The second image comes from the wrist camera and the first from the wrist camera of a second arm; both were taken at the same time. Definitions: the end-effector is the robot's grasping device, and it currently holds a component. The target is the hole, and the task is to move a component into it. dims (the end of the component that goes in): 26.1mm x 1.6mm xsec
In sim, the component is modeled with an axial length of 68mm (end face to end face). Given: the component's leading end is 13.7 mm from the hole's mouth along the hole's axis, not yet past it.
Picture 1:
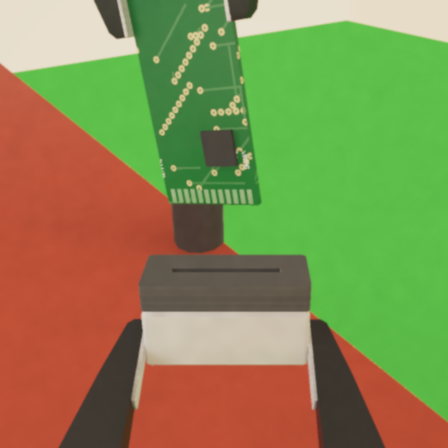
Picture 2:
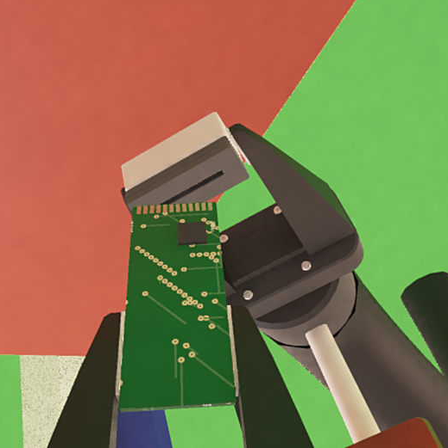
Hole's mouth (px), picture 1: (226, 269)
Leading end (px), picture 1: (213, 203)
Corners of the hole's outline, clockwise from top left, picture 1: (172, 267), (280, 267), (280, 271), (171, 271)
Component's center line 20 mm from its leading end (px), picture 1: (199, 123)
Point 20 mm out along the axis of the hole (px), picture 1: (224, 193)
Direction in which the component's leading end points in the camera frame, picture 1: [0.14, 0.92, 0.36]
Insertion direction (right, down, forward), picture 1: [0.00, 0.91, 0.42]
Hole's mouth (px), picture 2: (189, 191)
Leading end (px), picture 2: (174, 205)
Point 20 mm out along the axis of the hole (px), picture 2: (201, 230)
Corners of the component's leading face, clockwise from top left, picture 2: (132, 205), (216, 201), (216, 205), (133, 209)
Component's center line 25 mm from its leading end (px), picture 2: (175, 264)
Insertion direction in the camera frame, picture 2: [-0.21, -0.66, 0.73]
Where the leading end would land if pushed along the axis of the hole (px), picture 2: (167, 178)
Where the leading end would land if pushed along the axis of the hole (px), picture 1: (215, 252)
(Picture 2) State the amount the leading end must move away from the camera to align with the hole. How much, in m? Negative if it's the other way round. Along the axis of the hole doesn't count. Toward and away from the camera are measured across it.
0.0077
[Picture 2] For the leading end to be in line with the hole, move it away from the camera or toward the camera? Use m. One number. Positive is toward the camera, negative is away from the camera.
-0.0077
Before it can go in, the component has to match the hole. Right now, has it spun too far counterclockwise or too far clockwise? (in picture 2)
clockwise
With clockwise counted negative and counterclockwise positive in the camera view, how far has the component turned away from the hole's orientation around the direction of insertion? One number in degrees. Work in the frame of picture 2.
-26°
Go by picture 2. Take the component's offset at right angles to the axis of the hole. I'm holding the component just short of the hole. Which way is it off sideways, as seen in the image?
Left.
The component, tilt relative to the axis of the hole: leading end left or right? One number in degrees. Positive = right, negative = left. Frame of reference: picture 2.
9
